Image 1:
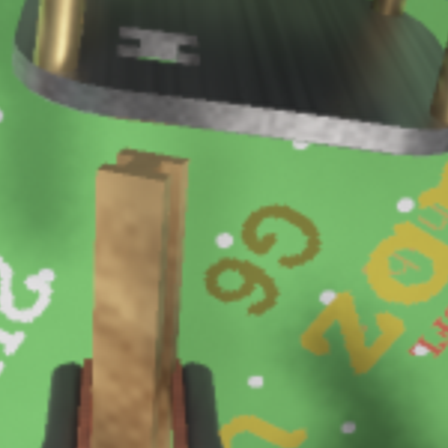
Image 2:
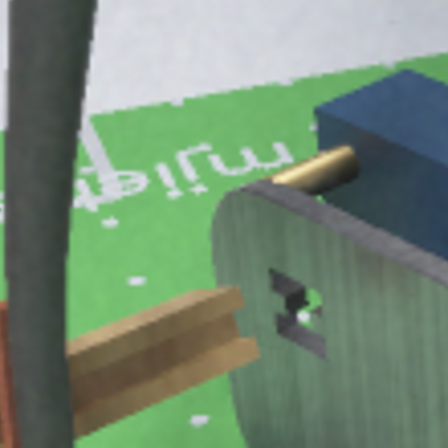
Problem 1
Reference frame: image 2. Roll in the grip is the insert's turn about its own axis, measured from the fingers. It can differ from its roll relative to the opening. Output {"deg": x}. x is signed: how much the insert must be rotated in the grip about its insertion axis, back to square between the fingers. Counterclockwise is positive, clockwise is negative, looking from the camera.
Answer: {"deg": -22.5}
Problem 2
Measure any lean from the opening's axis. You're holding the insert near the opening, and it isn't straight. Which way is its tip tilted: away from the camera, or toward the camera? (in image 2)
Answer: away
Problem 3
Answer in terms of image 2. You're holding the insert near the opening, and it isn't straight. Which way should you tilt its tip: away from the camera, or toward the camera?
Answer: toward
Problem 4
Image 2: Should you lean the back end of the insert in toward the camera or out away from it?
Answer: away
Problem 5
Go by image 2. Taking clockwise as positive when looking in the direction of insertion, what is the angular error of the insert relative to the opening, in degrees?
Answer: -22.7°
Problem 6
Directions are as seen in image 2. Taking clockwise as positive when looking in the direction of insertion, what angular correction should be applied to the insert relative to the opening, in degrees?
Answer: 22.7°
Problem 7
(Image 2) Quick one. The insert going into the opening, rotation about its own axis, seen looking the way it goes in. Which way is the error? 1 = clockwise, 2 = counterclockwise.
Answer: 2
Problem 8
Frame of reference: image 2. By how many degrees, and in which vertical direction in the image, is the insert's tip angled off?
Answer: 2.4° down
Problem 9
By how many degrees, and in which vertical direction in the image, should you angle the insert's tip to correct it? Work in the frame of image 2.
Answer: 2.4° up
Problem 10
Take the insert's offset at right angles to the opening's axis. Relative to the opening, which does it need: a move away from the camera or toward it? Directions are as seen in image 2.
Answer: away
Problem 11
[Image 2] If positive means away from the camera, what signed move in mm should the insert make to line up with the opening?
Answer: +2 mm
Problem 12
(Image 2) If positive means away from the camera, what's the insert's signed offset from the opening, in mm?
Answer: -2 mm
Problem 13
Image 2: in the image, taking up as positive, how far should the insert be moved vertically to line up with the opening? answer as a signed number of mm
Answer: -3 mm
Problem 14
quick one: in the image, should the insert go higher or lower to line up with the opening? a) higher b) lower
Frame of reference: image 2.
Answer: b
